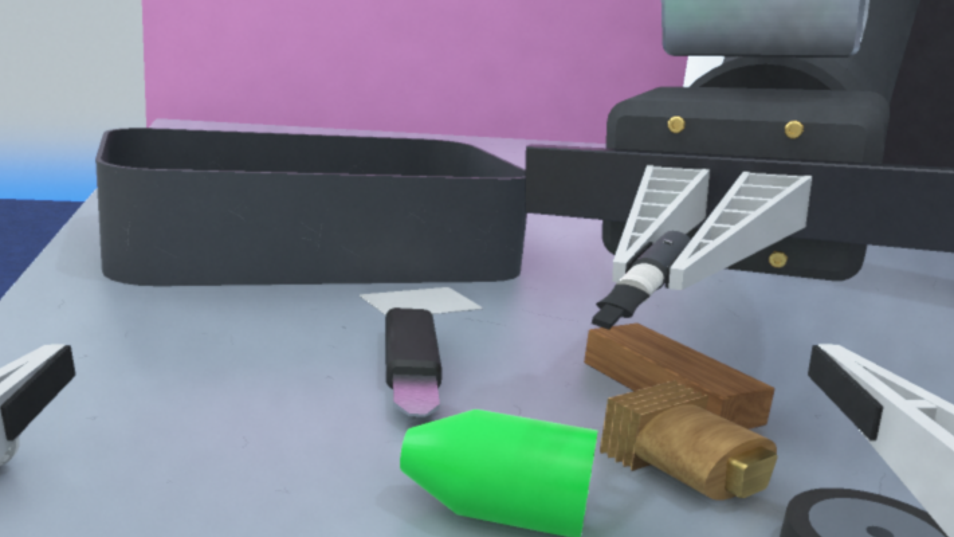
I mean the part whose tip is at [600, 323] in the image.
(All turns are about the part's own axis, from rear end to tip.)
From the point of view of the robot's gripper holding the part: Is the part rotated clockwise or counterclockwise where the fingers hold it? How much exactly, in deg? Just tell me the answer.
Counterclockwise, 11.4°
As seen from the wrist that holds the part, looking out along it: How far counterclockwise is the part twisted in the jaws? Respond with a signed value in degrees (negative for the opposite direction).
11.4
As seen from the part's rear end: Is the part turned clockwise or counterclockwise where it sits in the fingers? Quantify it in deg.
Counterclockwise, 11.4°
